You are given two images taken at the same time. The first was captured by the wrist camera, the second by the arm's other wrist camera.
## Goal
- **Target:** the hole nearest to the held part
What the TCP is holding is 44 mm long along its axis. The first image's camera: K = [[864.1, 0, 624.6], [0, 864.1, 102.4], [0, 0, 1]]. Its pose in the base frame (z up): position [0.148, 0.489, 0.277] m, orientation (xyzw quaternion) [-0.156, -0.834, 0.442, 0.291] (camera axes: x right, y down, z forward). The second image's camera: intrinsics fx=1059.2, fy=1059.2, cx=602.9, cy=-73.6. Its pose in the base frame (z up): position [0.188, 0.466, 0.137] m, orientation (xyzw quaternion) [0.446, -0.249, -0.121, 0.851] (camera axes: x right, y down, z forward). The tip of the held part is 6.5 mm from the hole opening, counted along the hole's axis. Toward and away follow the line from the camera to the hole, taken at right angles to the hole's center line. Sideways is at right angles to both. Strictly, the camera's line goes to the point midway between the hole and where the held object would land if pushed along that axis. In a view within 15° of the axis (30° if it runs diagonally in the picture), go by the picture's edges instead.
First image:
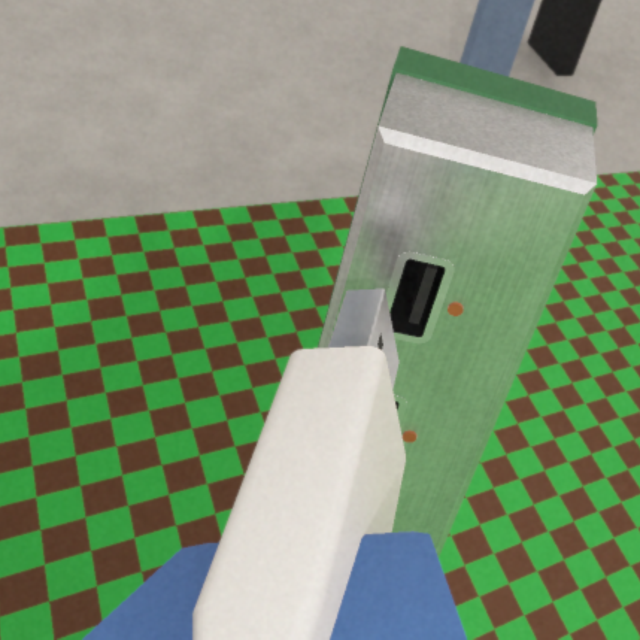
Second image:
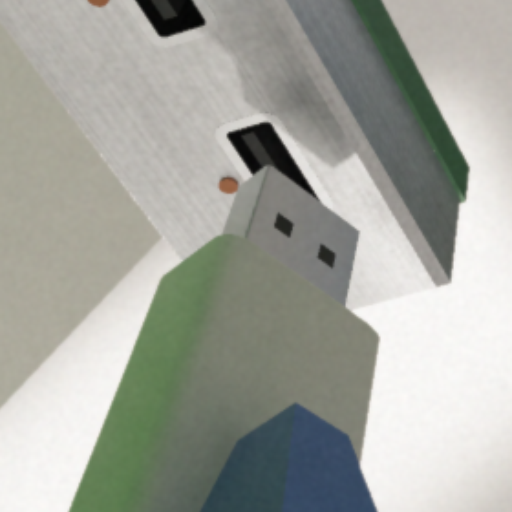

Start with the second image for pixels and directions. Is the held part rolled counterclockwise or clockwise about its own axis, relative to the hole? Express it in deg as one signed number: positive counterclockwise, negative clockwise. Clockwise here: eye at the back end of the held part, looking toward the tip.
21
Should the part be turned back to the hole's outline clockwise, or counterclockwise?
clockwise
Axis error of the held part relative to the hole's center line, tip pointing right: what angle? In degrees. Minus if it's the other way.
-1
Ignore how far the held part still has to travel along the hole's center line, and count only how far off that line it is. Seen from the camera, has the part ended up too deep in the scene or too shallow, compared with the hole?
Too shallow
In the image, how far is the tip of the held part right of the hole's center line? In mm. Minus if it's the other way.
3
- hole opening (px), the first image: (414, 299)
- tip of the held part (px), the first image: (373, 326)
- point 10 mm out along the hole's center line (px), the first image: (402, 358)
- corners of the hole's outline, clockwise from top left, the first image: (406, 257), (446, 266), (422, 338), (384, 330)
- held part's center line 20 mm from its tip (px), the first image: (333, 471)
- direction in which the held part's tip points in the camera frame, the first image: [-0.06, -0.49, 0.87]
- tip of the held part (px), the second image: (300, 208)
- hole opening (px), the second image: (275, 170)
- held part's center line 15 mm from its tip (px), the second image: (266, 335)
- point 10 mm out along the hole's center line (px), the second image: (251, 243)
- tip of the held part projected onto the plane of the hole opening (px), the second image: (313, 162)
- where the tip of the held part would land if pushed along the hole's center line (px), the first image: (383, 289)
